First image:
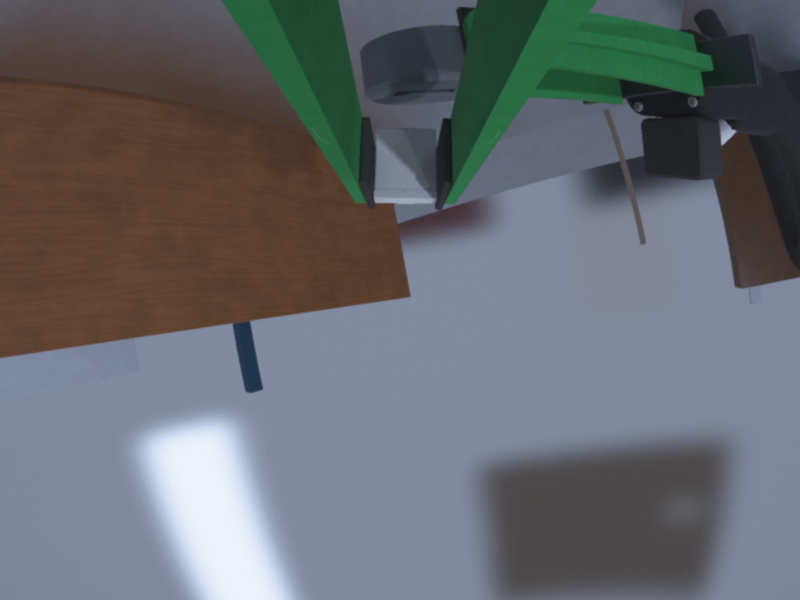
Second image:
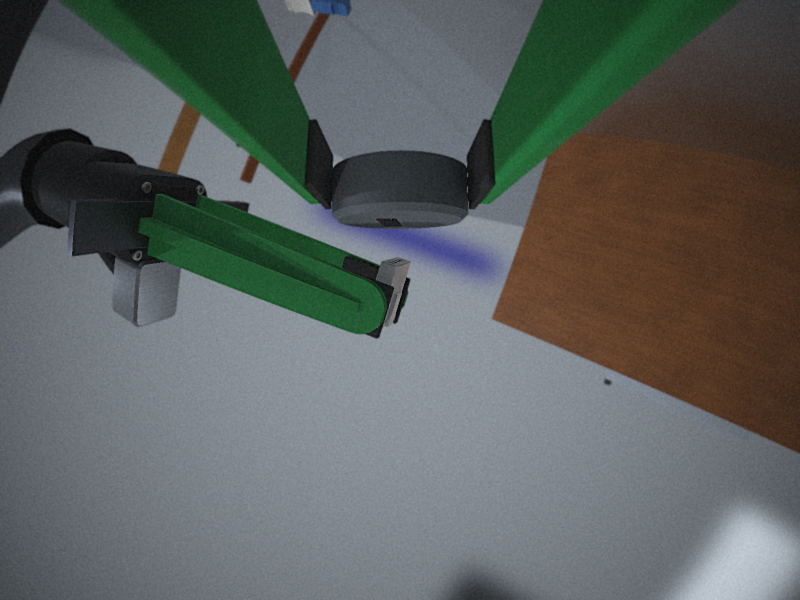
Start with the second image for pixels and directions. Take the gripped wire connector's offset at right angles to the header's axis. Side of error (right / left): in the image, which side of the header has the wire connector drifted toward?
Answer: Right

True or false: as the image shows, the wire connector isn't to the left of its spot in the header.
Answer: True

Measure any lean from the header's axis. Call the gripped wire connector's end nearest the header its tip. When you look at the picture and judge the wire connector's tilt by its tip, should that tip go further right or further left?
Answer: The tip should go further left.

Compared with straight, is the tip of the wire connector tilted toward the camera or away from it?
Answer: The tip is tilted 13° toward the camera.

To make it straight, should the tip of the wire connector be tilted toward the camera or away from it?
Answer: The tip should be tilted 13° away from the camera.

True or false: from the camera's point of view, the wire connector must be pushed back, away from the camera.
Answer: False

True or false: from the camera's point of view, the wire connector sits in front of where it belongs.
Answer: False
